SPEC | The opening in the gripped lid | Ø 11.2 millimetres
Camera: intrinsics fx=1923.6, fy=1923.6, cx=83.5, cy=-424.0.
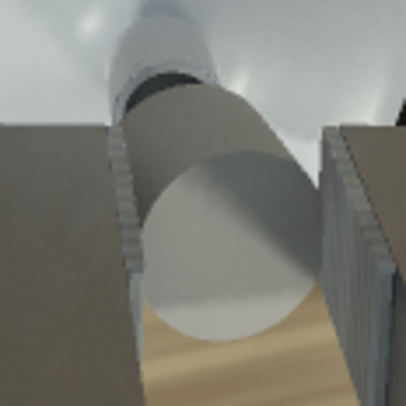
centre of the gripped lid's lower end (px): (184, 171)
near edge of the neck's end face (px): (159, 63)
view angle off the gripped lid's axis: 31.8°
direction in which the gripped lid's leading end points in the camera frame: [-0.25, -0.16, 0.95]
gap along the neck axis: 7.7 mm
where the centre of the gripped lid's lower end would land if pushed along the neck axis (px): (175, 129)
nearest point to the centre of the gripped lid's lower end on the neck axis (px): (180, 159)
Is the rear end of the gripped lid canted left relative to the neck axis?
no
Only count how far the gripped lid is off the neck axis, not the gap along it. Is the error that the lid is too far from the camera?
Yes
